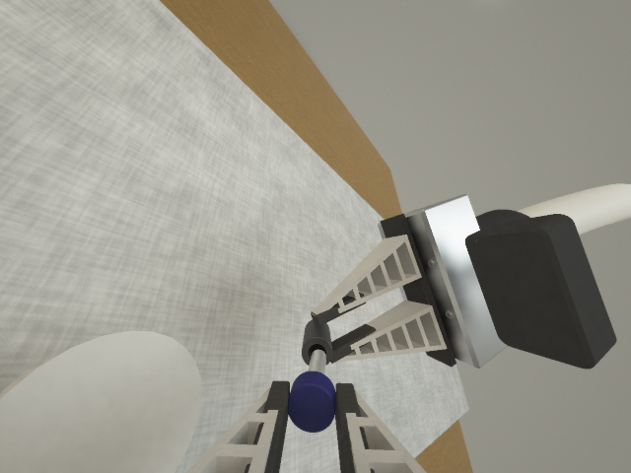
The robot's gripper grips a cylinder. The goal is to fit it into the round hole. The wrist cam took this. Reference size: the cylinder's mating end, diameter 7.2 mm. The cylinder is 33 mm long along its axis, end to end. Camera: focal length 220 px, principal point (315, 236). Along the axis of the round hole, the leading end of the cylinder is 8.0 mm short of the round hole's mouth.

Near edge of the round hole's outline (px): (317, 343)
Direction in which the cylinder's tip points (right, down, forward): [0.10, 0.02, 1.00]
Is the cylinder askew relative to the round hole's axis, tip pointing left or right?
Right
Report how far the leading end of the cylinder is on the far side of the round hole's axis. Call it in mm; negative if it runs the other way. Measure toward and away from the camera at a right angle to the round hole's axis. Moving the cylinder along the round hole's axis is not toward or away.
-2
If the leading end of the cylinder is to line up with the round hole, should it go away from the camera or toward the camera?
Away
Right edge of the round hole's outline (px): (326, 353)
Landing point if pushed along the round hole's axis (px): (318, 348)
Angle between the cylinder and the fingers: 5°
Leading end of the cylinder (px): (318, 357)
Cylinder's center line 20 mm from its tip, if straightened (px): (319, 384)
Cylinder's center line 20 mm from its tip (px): (314, 384)
